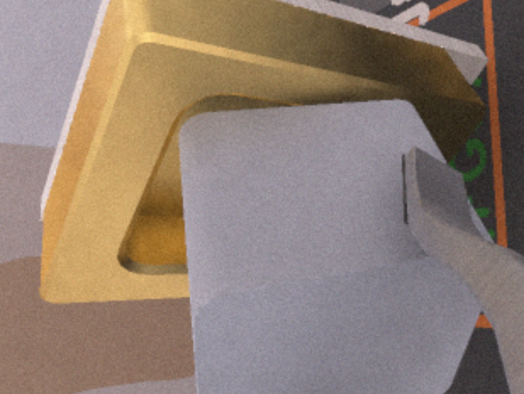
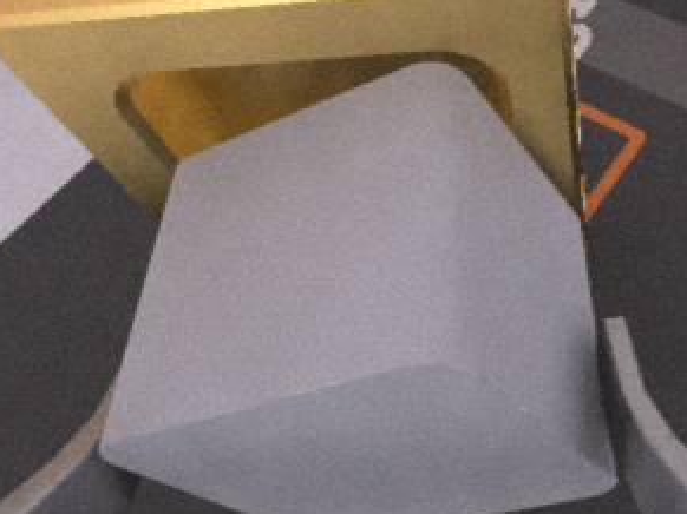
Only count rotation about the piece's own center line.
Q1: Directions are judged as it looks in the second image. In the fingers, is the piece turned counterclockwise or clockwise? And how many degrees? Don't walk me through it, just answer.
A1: 26° counterclockwise
